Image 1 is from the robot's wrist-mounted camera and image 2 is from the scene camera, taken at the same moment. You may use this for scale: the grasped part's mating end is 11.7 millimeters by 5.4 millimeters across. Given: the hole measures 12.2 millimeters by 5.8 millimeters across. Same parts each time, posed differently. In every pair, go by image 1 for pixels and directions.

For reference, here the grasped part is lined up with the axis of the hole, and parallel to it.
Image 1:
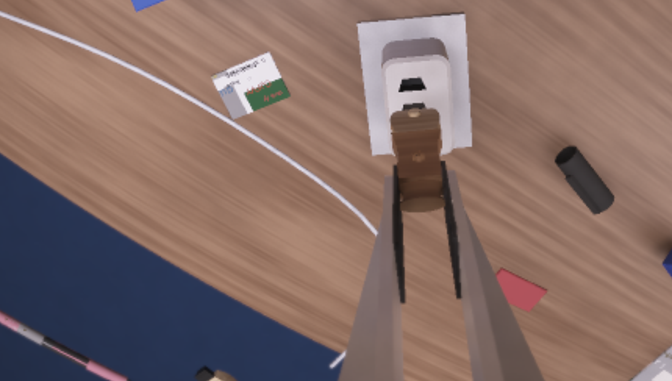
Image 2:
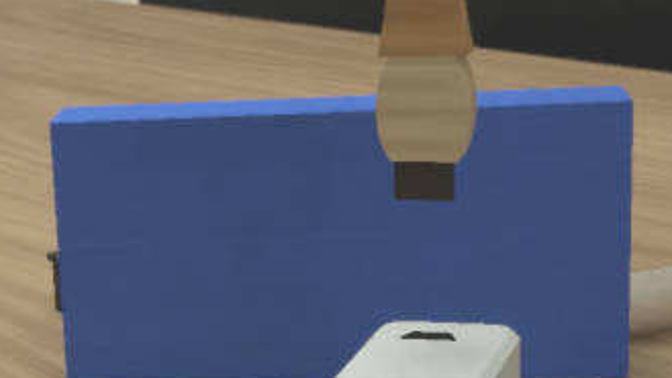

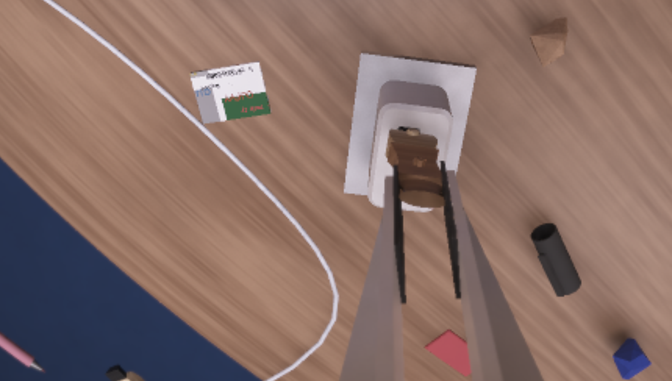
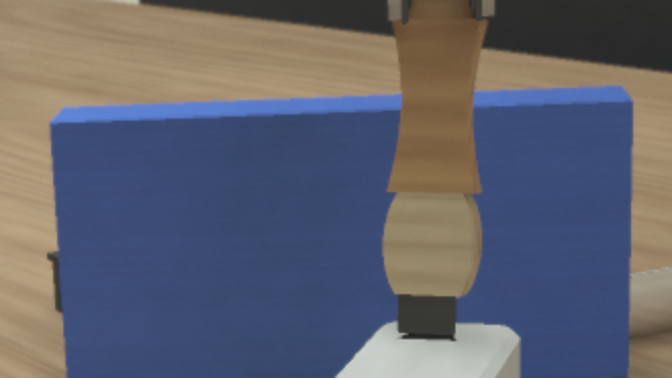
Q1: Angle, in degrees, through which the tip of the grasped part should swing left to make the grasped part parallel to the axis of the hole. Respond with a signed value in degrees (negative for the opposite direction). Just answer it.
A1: -2

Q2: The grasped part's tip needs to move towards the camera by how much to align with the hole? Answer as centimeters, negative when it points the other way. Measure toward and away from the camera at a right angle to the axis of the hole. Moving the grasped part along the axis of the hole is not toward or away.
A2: 0.0

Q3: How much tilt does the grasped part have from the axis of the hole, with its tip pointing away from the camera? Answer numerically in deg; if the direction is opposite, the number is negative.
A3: 9

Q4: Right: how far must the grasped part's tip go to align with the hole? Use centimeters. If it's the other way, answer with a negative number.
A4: 0.0

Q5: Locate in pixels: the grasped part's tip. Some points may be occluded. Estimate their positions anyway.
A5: [408, 134]

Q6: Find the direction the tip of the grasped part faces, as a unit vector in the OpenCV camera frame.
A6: [-0.07, -0.19, 0.98]
